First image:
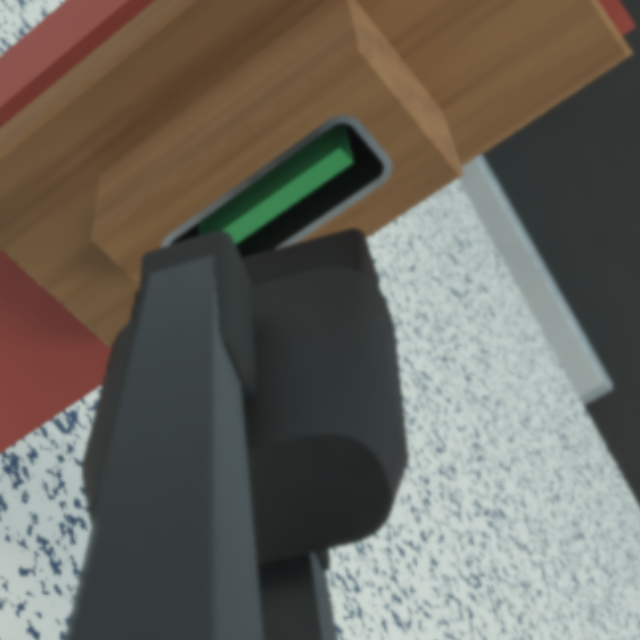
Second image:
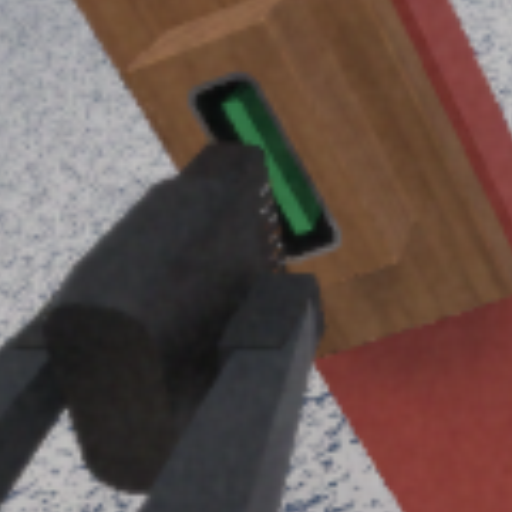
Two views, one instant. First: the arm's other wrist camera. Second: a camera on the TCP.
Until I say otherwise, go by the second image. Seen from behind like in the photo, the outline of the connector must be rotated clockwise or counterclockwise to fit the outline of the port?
counterclockwise

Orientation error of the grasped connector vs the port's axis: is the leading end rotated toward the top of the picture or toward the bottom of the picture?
up

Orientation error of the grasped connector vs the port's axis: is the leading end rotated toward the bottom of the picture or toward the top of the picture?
up

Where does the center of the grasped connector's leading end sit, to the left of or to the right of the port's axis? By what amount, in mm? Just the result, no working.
right, 1.1 mm

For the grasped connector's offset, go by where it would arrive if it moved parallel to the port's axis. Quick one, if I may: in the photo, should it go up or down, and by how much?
Up, 2.9 mm

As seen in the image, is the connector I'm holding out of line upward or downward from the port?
downward
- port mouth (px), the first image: [274, 209]
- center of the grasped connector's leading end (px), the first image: [256, 287]
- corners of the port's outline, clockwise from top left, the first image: [162, 246], [345, 116], [390, 170], [209, 293]
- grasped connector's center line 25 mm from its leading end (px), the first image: [245, 427]
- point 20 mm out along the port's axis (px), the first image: [282, 312]
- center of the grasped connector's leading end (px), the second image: [251, 233]
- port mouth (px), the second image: [266, 170]
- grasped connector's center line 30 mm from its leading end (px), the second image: [145, 368]
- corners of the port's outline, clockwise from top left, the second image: [189, 95], [246, 74], [340, 241], [285, 260]
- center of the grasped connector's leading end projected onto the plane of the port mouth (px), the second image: [278, 190]
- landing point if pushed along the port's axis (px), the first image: [252, 224]

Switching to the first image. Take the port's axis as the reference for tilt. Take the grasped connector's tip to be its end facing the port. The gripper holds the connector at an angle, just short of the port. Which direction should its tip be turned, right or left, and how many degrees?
Left, 4 degrees

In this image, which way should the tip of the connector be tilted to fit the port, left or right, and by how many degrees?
Left, 4 degrees
